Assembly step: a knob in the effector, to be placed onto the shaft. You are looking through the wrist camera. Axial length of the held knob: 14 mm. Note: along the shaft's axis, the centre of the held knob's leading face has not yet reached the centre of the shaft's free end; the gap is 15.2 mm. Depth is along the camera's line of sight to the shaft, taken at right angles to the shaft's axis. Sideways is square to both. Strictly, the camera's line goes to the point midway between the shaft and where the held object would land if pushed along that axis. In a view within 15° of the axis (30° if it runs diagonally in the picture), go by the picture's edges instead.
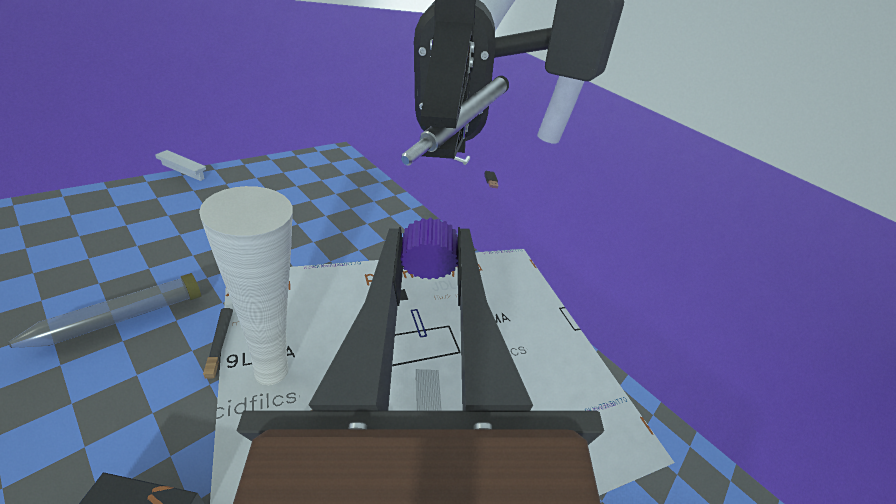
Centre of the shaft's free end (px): (405, 160)
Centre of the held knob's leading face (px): (430, 237)
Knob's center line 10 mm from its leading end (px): (429, 255)
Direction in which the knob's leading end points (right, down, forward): [0.00, -0.77, 0.64]
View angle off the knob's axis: 48°
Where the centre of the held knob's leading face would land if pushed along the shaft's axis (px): (447, 218)
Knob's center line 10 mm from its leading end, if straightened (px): (418, 250)

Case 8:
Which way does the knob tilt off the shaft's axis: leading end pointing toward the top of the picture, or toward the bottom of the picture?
Up

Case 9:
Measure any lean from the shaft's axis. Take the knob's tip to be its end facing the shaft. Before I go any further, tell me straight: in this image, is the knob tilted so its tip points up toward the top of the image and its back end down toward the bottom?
Yes

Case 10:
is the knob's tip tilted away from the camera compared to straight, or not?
yes

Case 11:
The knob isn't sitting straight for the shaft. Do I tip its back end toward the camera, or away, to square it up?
Away
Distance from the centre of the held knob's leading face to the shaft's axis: 31.8 mm
